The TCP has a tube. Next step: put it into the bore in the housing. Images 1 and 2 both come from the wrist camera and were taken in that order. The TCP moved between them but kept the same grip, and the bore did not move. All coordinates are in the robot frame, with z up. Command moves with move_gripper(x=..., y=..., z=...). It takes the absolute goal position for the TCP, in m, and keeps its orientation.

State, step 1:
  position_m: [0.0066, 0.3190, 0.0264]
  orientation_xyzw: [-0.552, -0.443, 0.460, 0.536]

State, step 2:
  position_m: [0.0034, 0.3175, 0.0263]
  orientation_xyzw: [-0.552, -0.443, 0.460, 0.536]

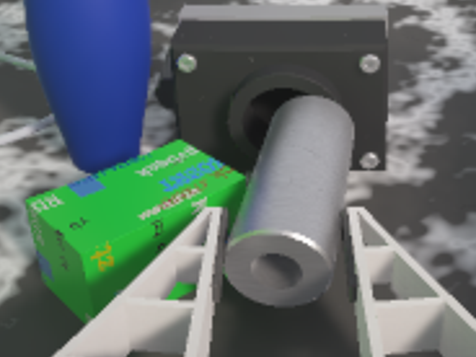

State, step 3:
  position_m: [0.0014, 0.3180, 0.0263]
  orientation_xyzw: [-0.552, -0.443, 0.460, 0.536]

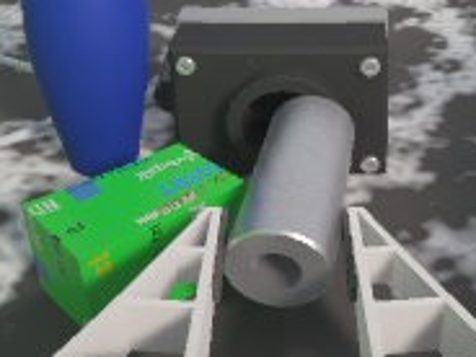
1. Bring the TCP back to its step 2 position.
move_gripper(x=0.0034, y=0.3175, z=0.0263)
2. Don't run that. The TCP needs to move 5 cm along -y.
move_gripper(x=0.0014, y=0.2680, z=0.0263)
